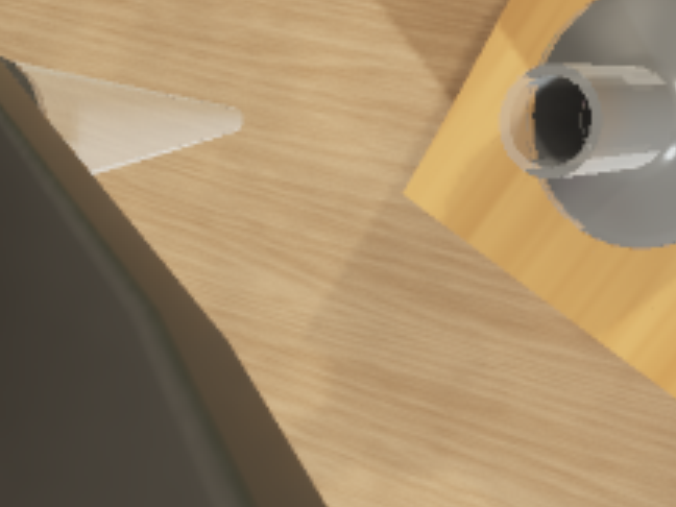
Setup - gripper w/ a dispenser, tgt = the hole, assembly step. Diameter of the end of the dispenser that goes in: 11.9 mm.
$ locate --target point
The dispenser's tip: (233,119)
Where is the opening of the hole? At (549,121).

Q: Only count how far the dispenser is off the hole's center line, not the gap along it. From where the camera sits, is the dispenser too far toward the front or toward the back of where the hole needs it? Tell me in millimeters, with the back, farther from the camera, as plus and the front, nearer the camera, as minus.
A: -3 mm
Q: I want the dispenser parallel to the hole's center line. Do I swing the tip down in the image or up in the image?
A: Down
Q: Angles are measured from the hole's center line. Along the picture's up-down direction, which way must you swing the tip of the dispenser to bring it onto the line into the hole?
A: Downward
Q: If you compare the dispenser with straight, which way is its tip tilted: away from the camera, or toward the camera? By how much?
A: Toward the camera, 4 degrees
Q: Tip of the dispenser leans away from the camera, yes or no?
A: No
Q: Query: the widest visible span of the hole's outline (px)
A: 92 px
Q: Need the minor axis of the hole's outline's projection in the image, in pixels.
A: 81 px
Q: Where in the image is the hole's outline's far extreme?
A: (509,122)
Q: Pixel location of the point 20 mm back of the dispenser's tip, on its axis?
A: (89,126)
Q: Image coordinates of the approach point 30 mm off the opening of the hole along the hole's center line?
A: (454,124)
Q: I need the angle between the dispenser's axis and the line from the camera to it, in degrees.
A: 39°
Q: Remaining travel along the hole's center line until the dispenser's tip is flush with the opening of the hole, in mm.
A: 82 mm
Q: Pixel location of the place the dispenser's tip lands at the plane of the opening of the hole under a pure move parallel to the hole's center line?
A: (567,114)
